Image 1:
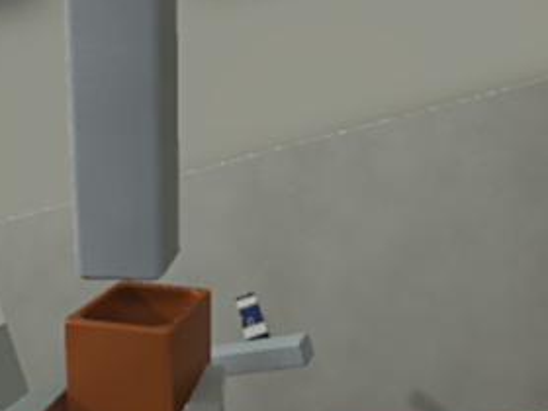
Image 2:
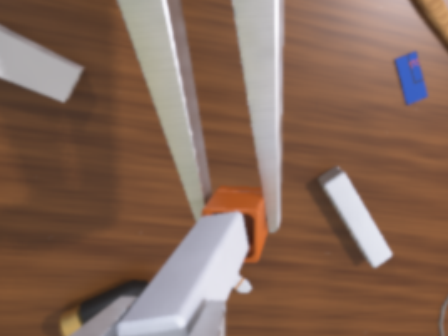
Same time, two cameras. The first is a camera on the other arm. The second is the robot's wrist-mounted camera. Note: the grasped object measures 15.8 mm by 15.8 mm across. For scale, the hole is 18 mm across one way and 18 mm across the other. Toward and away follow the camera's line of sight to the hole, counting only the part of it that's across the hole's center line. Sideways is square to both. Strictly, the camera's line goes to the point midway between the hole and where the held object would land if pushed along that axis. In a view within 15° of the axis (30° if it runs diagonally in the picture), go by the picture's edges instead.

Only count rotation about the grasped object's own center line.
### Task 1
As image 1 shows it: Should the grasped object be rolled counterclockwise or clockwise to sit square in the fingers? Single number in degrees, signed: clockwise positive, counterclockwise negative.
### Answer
+11
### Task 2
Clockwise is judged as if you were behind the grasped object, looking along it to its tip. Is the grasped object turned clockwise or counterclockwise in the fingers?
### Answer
Counterclockwise
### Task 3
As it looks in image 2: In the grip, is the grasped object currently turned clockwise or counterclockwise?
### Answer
Counterclockwise
